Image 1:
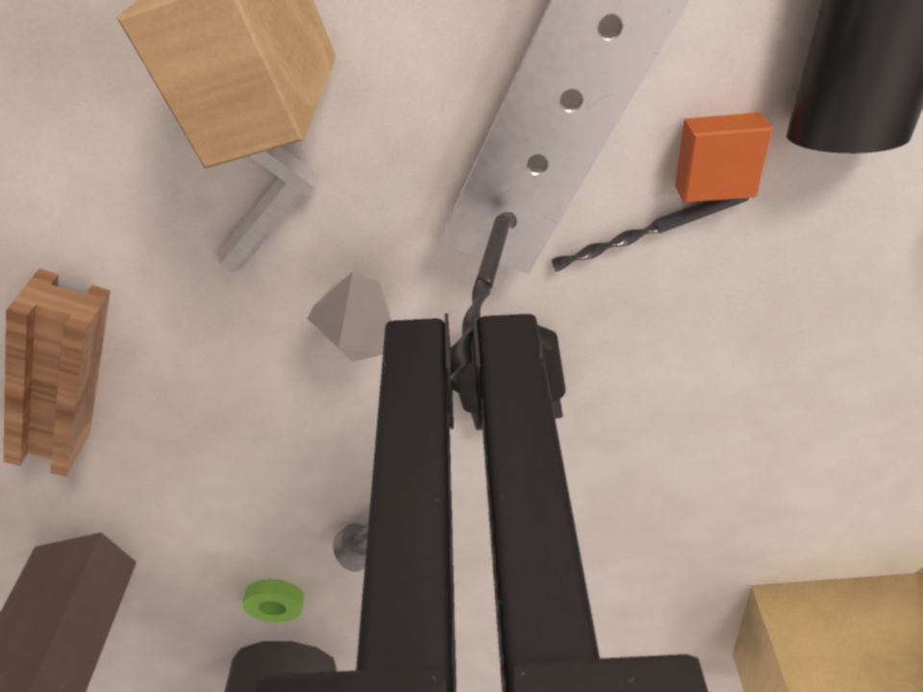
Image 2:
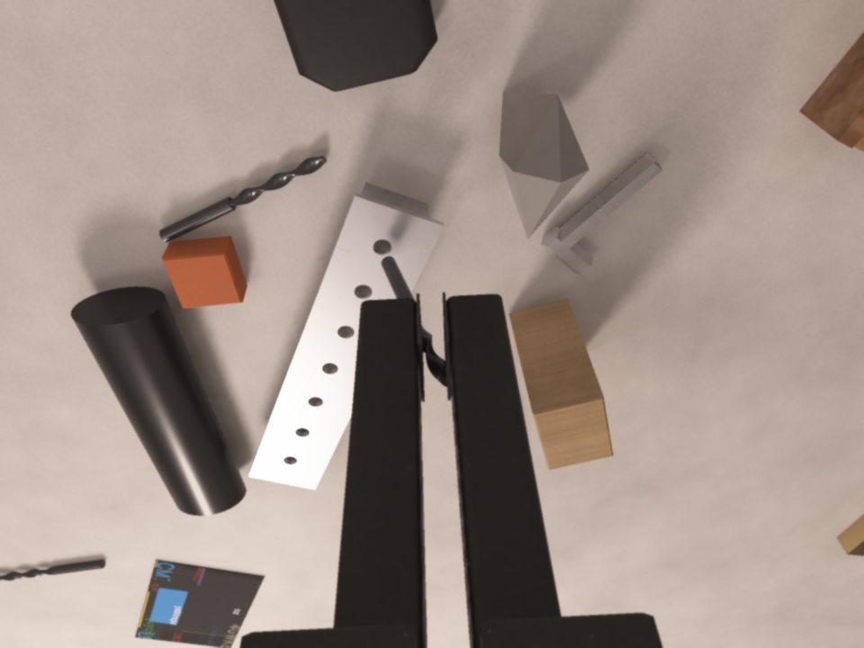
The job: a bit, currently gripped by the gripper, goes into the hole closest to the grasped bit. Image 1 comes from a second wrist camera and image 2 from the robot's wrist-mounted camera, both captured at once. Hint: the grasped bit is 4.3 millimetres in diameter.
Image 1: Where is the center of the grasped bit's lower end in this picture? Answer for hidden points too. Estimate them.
(502, 220)

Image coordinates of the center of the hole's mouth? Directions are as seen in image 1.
(507, 221)

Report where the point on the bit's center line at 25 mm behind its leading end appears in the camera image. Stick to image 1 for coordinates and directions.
(484, 283)

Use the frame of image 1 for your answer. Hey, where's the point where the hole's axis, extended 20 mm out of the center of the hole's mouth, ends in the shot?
(511, 263)

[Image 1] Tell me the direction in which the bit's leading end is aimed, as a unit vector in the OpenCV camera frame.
[0.22, -0.71, 0.67]

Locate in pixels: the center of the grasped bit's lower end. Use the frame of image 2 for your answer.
(387, 261)

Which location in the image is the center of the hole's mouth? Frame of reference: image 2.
(382, 247)

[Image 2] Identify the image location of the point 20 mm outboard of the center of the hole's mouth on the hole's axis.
(382, 287)

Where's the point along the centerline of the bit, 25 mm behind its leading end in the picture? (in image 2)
(409, 306)

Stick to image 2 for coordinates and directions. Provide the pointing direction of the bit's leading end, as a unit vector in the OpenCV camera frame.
[-0.28, -0.54, 0.79]

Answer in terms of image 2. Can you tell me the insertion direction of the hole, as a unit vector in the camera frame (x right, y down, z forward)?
[-0.06, -0.64, 0.77]

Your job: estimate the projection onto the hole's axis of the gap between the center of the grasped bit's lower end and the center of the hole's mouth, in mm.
4.1

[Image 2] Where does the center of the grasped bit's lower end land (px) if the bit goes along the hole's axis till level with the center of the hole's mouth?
(387, 254)

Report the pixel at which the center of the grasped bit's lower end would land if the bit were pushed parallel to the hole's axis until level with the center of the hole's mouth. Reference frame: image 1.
(501, 212)

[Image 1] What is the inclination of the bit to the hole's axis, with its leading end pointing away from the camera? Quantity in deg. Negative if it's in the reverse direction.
-3

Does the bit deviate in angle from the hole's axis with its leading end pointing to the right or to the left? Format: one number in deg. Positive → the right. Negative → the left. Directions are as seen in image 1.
+13

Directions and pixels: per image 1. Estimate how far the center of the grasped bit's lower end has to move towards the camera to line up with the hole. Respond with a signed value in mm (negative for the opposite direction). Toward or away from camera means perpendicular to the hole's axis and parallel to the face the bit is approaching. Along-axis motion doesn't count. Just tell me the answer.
-2.7

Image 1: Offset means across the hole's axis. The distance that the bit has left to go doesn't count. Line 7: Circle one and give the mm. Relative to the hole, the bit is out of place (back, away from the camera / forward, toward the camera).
Forward, toward the camera, 2.7 mm
